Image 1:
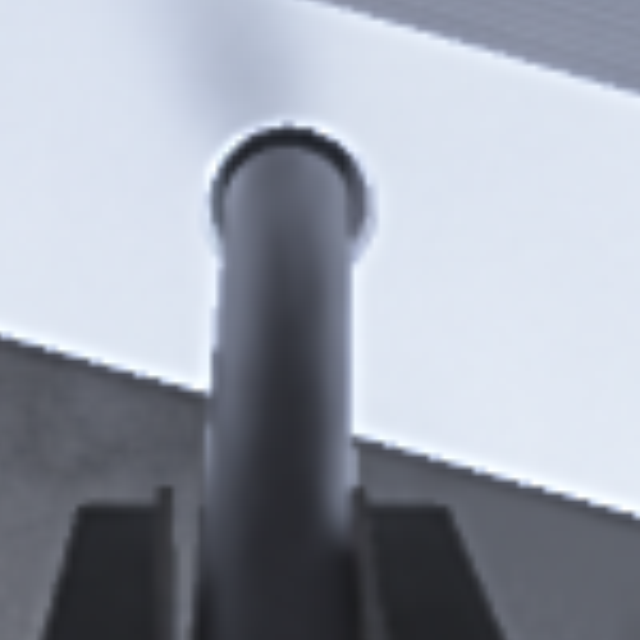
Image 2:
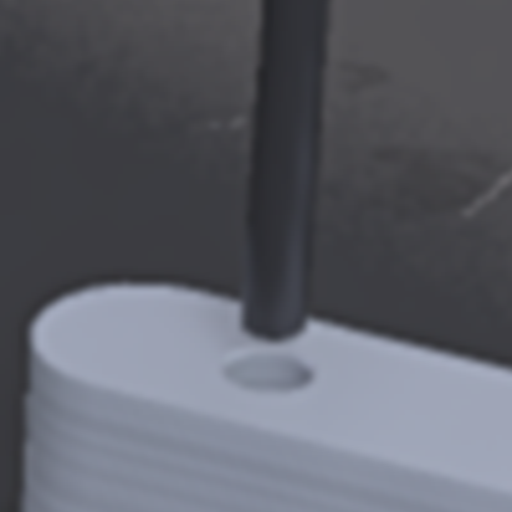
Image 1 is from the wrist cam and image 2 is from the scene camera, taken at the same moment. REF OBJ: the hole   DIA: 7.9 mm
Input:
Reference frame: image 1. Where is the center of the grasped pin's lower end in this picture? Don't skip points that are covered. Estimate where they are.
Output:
[287, 204]
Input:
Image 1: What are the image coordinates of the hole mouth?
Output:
[288, 205]
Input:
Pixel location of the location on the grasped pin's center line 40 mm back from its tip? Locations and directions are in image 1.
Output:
[276, 526]
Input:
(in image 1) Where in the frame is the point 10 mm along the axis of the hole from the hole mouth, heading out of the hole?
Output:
[286, 272]
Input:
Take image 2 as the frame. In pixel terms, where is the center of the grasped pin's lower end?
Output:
[272, 329]
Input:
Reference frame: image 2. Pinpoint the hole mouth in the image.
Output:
[268, 368]
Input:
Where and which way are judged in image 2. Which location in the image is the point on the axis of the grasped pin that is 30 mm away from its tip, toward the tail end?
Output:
[294, 29]
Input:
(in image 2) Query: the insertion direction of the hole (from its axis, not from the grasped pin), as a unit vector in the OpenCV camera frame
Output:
[0.01, 0.84, 0.55]
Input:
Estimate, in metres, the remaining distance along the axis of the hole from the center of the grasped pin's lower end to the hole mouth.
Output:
0.0034 m
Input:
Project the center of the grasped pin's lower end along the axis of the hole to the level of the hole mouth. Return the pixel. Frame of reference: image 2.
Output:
[270, 362]
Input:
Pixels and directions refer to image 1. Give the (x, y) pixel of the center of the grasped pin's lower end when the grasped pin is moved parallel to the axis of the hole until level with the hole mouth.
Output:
[287, 182]
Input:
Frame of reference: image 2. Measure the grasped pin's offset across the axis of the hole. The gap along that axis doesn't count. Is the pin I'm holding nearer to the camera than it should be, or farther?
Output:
It's farther than it should be.
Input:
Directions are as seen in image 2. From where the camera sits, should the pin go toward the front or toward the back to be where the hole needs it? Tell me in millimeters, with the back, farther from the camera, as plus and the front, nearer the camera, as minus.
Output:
-1.2 mm
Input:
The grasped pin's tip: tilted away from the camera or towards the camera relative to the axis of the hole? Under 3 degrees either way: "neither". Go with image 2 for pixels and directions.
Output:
neither
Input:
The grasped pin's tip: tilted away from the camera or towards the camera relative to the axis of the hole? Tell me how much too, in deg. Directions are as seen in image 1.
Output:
0 degrees
